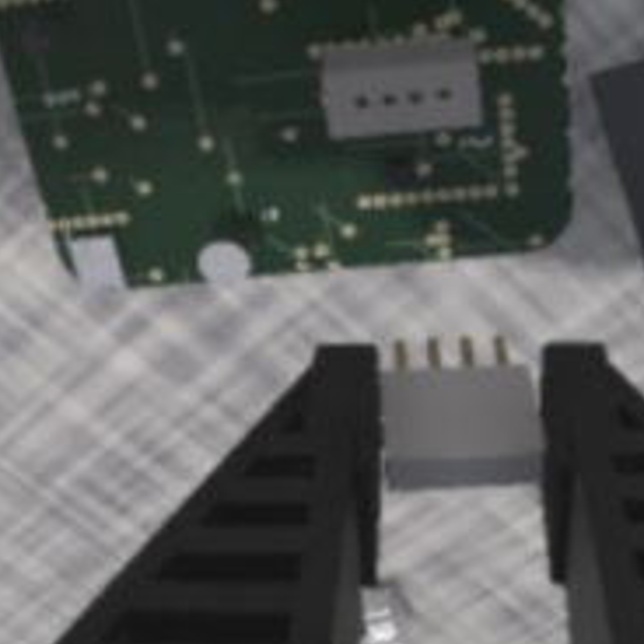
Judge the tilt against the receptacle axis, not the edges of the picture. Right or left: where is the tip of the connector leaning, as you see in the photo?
left
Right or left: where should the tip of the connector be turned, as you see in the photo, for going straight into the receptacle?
right
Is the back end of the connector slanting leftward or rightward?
It slants rightward.
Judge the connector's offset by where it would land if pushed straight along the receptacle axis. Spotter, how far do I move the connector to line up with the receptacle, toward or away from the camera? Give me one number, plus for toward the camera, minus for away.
+10 mm
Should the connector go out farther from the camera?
No
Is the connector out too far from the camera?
Yes
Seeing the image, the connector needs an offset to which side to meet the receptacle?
The left
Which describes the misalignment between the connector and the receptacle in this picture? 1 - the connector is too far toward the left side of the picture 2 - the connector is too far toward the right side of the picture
2
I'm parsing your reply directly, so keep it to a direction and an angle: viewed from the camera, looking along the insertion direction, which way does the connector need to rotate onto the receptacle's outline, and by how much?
counterclockwise 5.0°
